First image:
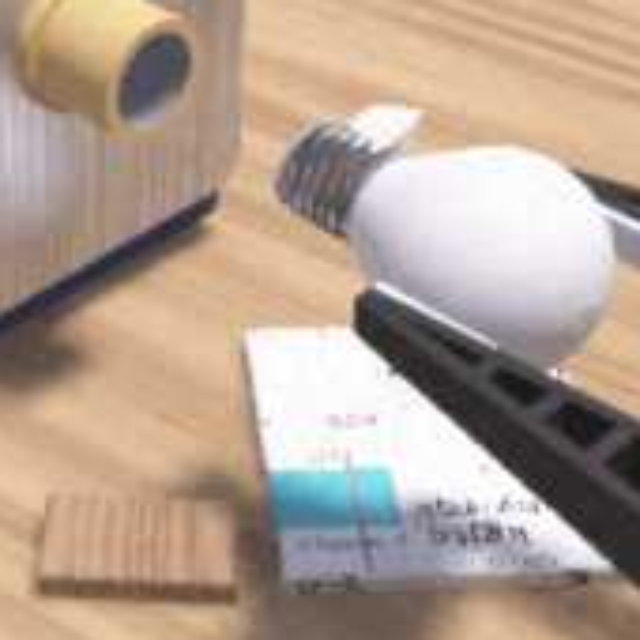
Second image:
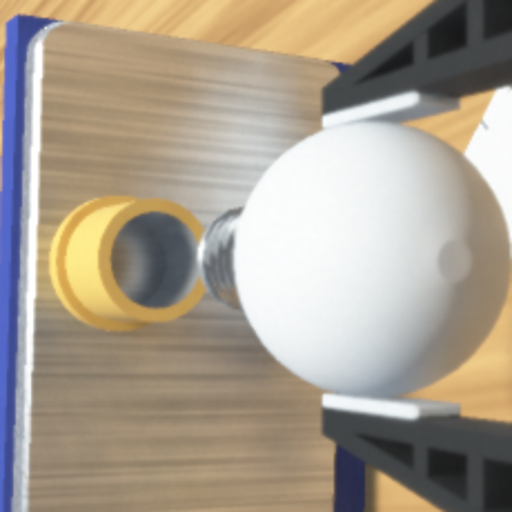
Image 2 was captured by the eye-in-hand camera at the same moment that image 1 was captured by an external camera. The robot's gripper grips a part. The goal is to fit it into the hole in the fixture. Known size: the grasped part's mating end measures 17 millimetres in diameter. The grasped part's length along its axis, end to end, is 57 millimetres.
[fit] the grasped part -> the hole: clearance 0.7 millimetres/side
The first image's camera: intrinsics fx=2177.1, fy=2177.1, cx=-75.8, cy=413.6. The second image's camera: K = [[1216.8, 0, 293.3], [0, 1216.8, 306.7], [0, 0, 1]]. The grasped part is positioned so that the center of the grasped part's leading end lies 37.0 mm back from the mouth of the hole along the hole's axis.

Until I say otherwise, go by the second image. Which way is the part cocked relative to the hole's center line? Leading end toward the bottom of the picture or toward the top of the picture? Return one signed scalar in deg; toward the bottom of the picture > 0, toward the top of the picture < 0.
-2
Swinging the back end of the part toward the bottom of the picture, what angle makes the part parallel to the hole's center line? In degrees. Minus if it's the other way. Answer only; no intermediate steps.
-2
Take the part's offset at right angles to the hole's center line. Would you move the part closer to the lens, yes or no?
No
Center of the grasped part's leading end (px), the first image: [308, 163]
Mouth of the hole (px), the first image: [154, 80]
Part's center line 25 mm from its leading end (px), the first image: [423, 228]
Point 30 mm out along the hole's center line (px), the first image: [281, 147]
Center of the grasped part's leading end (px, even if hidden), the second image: [242, 258]
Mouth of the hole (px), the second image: [156, 260]
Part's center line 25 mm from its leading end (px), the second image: [321, 259]
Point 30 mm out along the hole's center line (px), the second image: [226, 254]
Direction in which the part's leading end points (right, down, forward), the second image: [-0.49, -0.04, 0.87]
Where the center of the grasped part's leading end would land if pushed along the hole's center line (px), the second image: [153, 265]
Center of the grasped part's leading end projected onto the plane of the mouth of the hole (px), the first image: [150, 80]
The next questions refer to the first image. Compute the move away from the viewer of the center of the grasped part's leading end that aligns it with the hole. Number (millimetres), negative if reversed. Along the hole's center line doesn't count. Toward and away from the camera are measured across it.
1.2
